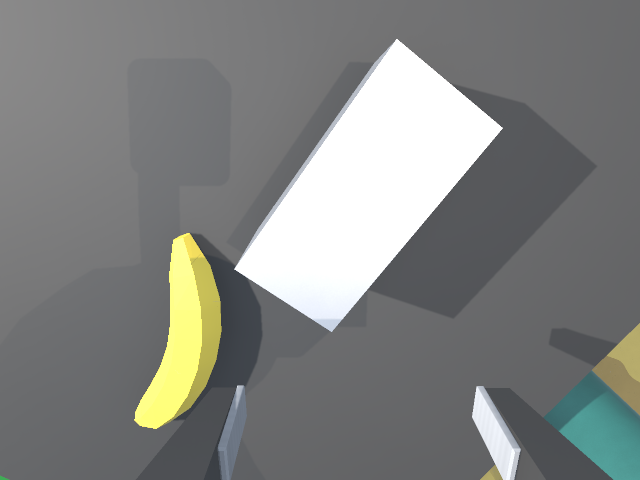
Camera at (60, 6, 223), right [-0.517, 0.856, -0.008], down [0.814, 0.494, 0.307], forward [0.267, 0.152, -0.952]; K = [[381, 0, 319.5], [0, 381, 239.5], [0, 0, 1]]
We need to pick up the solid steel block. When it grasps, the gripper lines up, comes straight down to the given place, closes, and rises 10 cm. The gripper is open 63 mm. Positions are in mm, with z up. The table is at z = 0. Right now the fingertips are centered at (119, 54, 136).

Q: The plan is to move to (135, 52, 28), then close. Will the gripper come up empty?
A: Yes

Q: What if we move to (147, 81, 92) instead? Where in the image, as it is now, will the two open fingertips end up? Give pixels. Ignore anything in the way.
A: (293, 402) and (445, 402)
